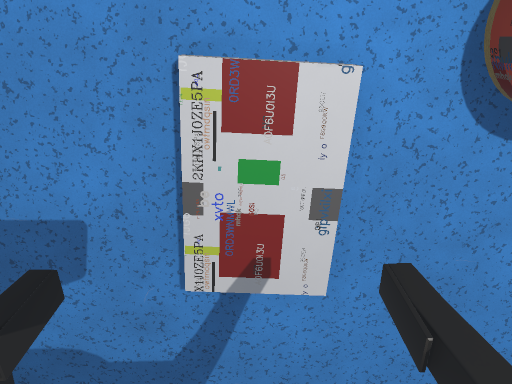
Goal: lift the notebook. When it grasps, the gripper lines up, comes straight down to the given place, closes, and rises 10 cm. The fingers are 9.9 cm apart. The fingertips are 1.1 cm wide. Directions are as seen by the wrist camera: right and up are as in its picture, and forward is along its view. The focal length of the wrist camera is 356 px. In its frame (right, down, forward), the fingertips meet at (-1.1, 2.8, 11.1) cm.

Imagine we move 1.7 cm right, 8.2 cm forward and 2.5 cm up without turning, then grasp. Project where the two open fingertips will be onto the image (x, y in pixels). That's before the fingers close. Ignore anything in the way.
(175, 198) and (358, 195)

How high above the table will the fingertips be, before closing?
1.5 cm

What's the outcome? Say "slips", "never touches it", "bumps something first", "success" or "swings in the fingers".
never touches it

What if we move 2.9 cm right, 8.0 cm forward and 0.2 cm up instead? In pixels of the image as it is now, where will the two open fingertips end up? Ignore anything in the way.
(197, 242) and (382, 239)

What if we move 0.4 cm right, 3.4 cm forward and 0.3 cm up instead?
(117, 254) and (360, 250)

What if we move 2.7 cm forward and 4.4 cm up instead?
(99, 151) and (356, 148)
